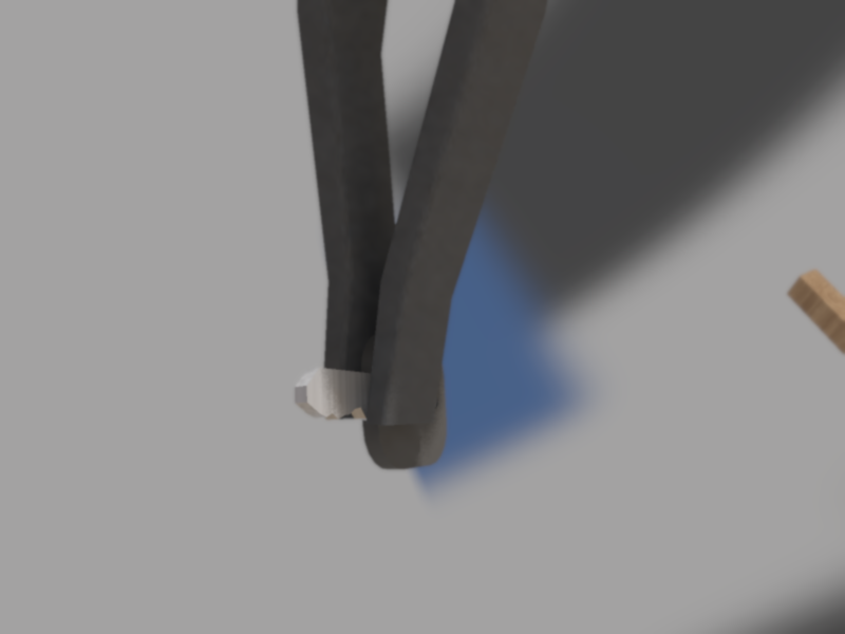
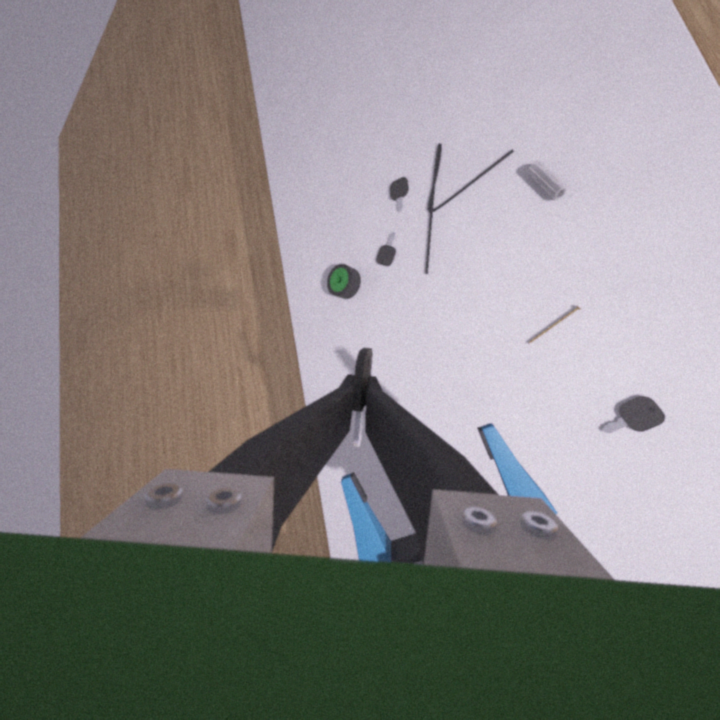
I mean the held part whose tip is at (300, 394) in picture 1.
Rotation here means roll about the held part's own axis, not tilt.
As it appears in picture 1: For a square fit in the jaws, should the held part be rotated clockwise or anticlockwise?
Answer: Clockwise

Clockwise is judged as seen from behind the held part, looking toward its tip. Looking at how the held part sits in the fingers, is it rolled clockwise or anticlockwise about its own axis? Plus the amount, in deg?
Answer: 9° clockwise

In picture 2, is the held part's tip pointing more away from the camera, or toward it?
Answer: Away
